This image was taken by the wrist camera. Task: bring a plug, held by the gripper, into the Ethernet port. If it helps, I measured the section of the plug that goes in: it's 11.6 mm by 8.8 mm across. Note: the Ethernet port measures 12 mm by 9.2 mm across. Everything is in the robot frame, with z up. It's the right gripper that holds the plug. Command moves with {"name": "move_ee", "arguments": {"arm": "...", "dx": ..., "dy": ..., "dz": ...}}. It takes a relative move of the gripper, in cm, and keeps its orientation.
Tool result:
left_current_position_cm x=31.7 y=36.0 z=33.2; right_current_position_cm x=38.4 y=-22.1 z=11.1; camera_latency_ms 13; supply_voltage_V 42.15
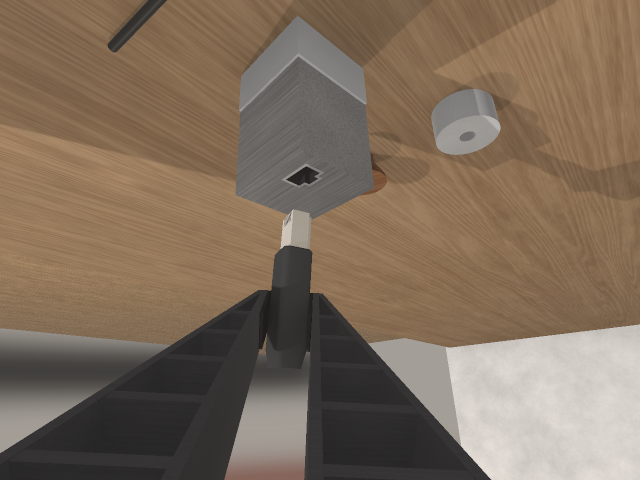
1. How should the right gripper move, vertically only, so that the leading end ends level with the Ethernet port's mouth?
{"name": "move_ee", "arguments": {"arm": "right", "dx": 0.0, "dy": 0.0, "dz": -1.1}}
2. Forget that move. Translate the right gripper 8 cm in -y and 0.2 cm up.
{"name": "move_ee", "arguments": {"arm": "right", "dx": 0.0, "dy": -8.0, "dz": 0.2}}
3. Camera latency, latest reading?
13 ms
